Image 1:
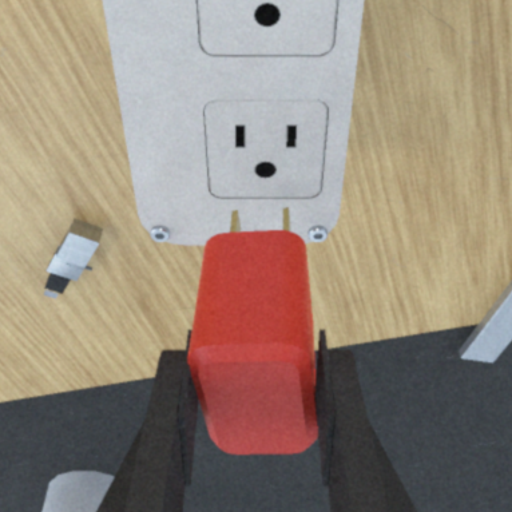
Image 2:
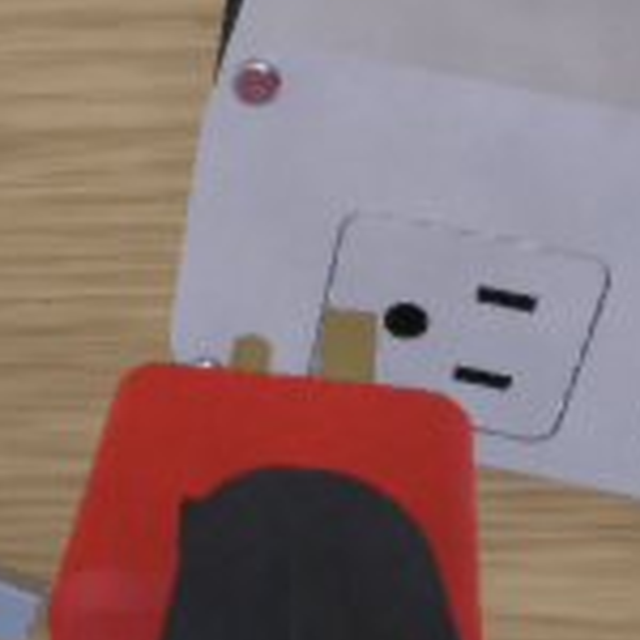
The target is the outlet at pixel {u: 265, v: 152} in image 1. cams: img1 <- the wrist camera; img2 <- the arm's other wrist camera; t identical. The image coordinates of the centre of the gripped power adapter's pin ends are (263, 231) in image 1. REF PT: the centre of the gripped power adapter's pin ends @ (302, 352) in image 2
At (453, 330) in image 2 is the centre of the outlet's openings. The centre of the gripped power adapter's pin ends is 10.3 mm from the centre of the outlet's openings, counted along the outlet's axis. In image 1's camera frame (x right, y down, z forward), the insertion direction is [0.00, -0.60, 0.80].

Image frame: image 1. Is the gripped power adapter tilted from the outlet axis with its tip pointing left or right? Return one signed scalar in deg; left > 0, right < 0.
-2
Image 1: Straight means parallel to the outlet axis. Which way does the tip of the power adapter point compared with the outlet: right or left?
Right
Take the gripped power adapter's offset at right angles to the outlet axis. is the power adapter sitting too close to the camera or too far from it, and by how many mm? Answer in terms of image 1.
too far from the camera, 17.8 mm
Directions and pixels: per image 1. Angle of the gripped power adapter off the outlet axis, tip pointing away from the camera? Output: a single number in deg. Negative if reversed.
+1
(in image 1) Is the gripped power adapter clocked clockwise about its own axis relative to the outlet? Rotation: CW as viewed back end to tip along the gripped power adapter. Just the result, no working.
no
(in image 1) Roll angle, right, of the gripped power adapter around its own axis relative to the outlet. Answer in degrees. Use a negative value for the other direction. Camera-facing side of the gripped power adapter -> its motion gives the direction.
-6
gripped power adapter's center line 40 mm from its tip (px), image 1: (257, 374)
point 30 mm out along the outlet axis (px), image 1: (267, 242)
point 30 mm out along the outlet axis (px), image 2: (449, 515)
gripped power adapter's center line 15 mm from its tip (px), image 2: (291, 440)
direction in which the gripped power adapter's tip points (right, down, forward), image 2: [0.10, -0.44, 0.89]
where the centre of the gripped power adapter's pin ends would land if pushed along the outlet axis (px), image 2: (311, 298)
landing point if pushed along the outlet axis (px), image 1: (263, 203)
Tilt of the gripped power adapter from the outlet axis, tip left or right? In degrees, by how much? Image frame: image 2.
left, 2 degrees
